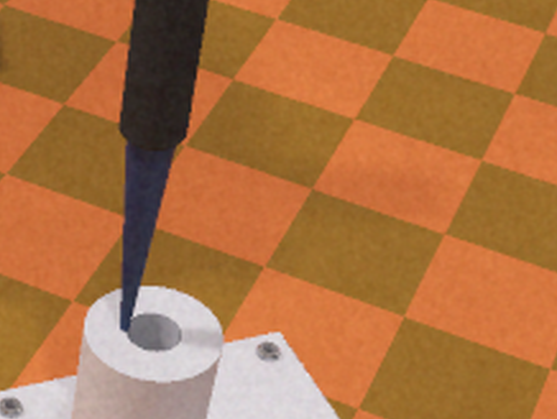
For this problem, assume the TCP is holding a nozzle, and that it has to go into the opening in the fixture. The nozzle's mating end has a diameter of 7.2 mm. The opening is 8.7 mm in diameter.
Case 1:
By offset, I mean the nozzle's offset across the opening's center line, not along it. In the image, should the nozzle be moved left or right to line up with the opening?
Right

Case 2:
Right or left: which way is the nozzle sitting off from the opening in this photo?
left
